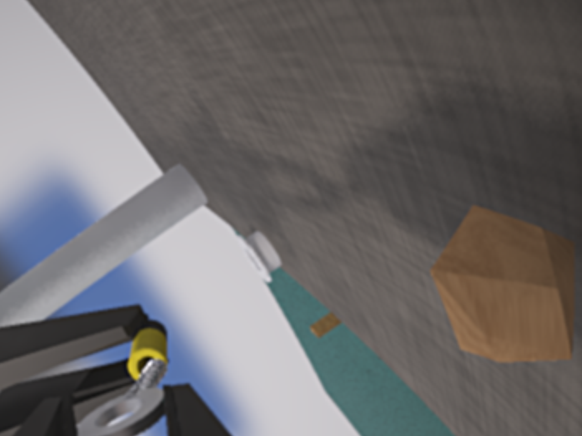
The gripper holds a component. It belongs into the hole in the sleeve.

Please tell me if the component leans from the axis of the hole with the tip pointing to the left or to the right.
right

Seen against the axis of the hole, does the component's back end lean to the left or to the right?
left

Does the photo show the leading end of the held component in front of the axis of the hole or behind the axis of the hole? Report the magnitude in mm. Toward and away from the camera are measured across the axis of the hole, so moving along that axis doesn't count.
in front, 2.7 mm

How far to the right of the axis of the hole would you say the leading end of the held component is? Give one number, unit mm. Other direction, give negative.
+2.9

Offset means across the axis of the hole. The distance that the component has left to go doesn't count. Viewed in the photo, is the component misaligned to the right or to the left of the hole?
Right

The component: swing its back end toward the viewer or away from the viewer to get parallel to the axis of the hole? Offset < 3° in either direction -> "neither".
neither

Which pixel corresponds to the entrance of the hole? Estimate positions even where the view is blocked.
x=147, y=366

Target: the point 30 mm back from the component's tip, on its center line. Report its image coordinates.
x=117, y=423

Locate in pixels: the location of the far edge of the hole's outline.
x=147, y=376

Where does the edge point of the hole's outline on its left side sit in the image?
x=136, y=365

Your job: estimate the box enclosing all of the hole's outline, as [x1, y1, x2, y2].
[136, 356, 158, 376]

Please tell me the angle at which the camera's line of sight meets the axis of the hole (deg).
24°

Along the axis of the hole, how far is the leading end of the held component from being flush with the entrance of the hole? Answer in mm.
5.7 mm

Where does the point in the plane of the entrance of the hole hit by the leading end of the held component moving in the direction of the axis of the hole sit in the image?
x=159, y=358

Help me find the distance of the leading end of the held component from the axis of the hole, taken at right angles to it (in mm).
3.9 mm
